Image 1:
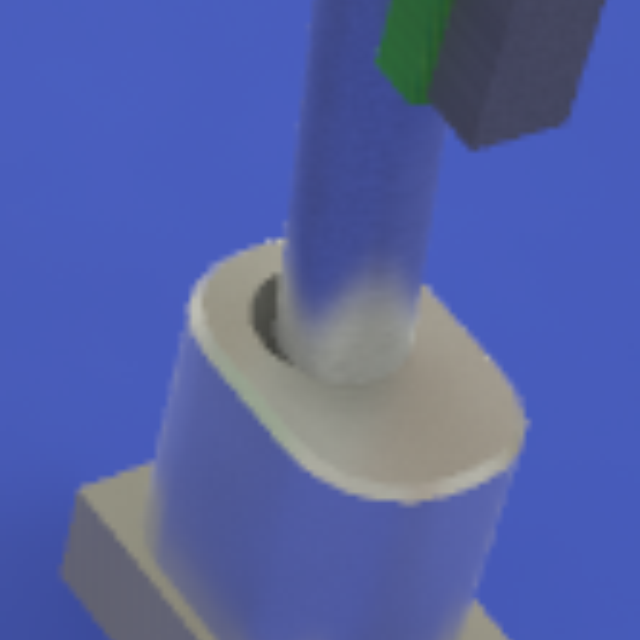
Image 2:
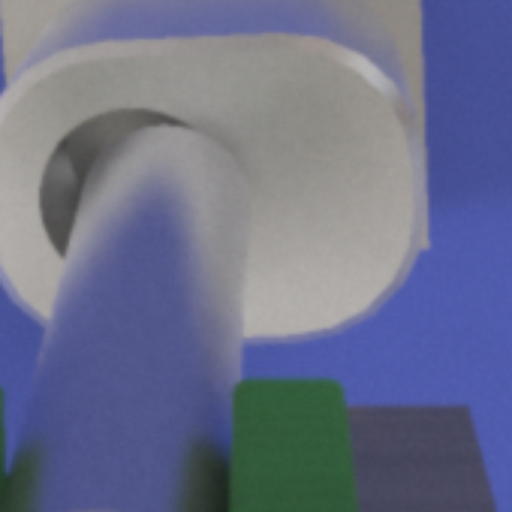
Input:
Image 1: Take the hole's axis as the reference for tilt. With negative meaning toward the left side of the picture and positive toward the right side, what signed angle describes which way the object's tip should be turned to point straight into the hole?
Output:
-5°
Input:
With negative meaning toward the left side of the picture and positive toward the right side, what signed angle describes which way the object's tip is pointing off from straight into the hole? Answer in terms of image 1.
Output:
+5°
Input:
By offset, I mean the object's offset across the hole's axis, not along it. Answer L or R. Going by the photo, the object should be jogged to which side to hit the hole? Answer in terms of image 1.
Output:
L
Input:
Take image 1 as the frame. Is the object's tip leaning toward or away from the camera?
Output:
It's leaning away from the camera.
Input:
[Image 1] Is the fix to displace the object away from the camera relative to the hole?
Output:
Yes
